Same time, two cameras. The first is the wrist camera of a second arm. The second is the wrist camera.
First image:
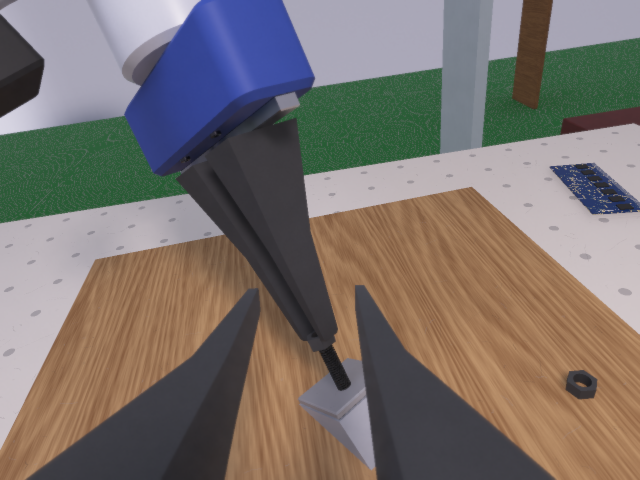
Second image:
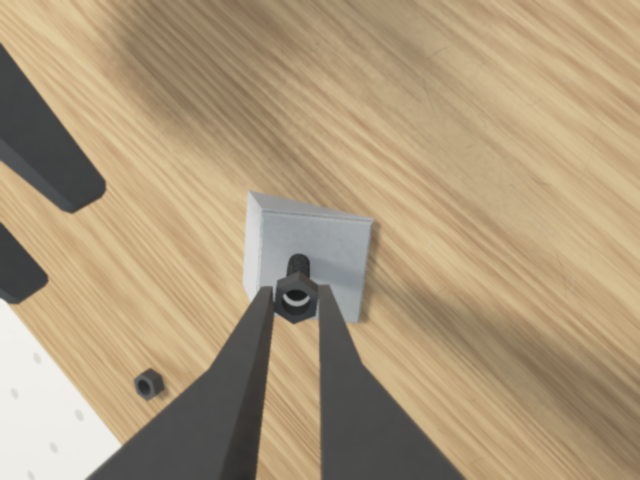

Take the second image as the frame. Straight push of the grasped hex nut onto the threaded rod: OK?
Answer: Yes. It's lined up and straight, so push it straight on.
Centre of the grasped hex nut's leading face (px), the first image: [324, 344]
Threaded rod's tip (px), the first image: [325, 347]
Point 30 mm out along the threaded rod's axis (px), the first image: [299, 296]
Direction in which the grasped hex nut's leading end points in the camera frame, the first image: [0.42, 0.89, 0.17]
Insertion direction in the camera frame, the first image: [0.42, 0.89, 0.17]
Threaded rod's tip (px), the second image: [296, 290]
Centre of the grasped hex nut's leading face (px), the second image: [296, 293]
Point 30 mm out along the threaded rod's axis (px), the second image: [293, 337]
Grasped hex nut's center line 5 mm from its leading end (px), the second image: [296, 300]
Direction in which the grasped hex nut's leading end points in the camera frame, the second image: [-0.01, -0.31, 0.95]
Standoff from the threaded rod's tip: 0.15 cm
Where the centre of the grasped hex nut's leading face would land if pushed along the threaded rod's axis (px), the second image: [296, 291]
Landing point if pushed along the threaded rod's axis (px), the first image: [325, 346]
